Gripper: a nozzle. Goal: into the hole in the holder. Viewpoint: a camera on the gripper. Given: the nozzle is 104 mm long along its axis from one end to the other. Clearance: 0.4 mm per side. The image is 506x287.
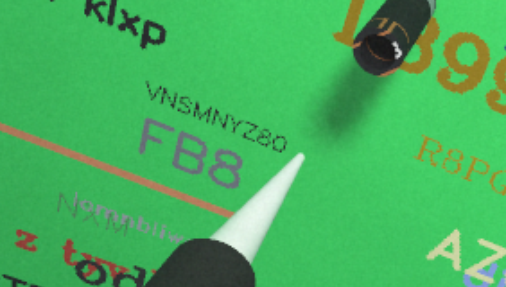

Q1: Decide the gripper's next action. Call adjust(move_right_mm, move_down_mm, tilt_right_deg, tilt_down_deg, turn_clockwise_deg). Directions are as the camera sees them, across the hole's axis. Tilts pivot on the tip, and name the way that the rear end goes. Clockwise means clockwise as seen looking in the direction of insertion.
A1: adjust(0.0, 0.1, 0, 0, 0)
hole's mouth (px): (377, 52)
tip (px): (300, 157)
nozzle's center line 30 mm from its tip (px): (232, 249)
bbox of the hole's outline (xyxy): [359, 34, 395, 69]
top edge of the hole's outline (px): (375, 34)
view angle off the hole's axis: 24°
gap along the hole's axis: 54 mm
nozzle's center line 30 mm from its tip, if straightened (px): (232, 250)
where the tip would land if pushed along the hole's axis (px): (377, 51)
